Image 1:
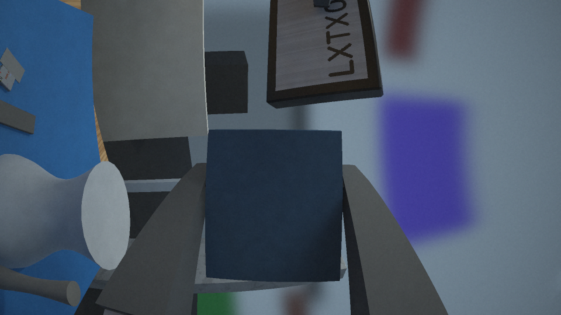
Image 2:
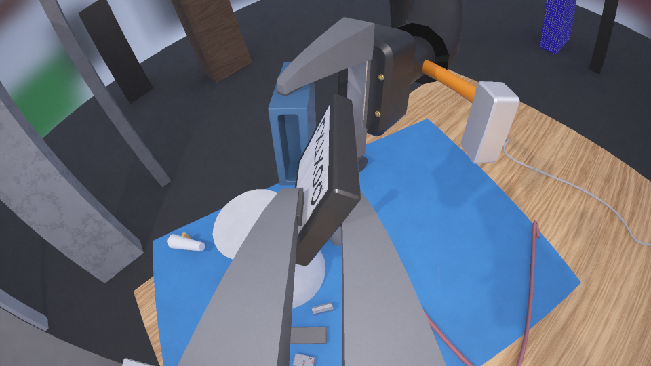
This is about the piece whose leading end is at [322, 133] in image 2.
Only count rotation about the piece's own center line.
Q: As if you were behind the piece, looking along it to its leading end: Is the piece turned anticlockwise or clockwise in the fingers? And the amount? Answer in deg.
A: Clockwise, 25°
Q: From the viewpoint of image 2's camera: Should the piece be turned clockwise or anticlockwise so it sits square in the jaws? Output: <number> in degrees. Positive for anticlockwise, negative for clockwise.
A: 25
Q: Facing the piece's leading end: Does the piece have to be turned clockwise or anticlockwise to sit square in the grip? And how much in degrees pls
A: Clockwise, 25°
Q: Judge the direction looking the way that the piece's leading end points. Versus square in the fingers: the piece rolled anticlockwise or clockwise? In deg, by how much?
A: Clockwise, 25°
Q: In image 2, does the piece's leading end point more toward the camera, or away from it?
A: Away
